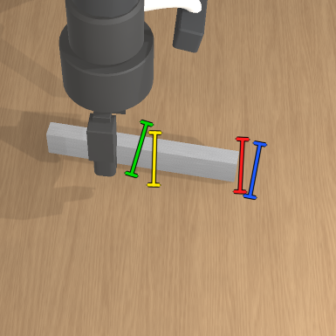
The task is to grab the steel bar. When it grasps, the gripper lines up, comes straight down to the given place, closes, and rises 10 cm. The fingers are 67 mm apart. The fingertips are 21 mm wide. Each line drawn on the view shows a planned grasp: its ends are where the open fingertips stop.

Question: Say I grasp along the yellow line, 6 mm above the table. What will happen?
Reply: It's held firmly, and lifts cleanly.
